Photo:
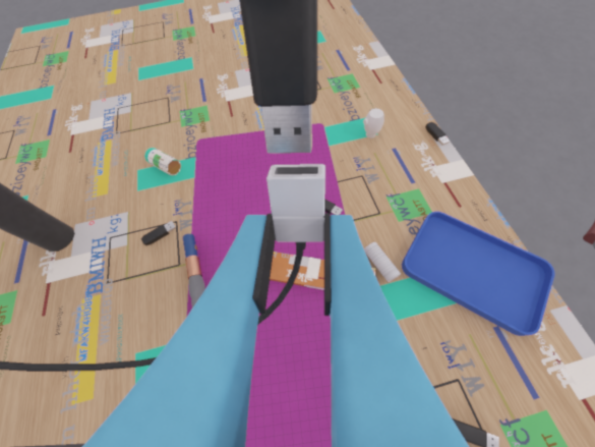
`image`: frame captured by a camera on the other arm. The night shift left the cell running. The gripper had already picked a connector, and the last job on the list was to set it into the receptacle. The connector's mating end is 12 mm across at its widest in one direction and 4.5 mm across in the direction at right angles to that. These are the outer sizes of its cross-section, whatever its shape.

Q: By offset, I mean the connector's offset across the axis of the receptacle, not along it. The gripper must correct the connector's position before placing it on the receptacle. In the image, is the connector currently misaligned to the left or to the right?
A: To the left

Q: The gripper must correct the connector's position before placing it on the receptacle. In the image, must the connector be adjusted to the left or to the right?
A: To the right
